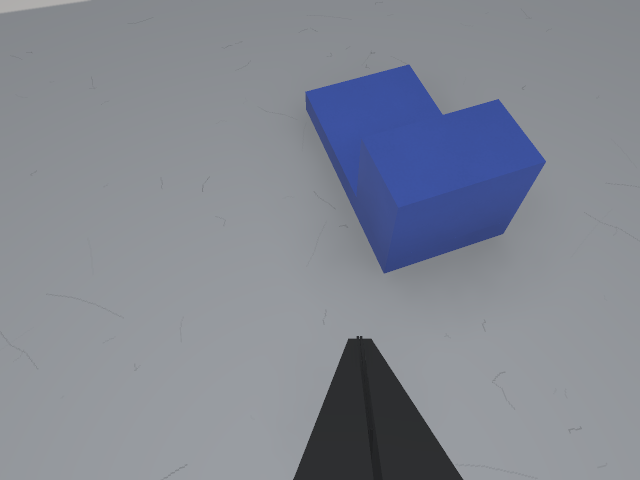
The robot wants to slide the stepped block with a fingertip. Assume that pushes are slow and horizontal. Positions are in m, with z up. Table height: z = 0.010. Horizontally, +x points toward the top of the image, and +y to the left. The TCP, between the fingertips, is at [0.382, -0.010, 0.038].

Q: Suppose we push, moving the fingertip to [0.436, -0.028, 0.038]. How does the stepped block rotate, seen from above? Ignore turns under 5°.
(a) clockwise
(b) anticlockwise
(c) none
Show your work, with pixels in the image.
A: The push goes from [358, 357] to [401, 216].
In the image, it goes mostly up.
The center of mass is at [417, 168]. Projected to the push's height, it's at [421, 153].
The push's line passes through the center of mass.
Pushing up, through the center of mass, slides it with almost no turn.
Answer: c

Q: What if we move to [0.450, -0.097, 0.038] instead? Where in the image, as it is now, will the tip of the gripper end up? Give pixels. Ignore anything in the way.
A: [577, 185]

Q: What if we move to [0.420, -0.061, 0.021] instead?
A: [483, 274]
